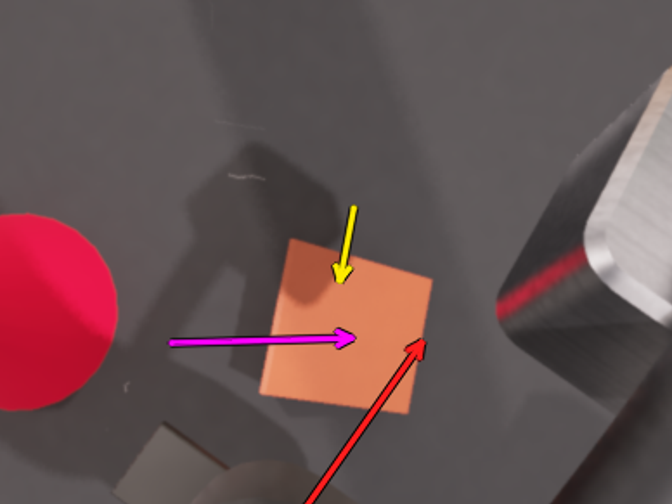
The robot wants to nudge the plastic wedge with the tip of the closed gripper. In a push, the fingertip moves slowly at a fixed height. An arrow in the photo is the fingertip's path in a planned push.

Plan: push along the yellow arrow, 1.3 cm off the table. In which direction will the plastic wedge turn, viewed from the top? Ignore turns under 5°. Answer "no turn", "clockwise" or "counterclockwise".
no turn

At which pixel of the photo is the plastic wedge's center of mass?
(330, 328)

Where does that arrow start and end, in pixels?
From (353, 207) to (339, 280)
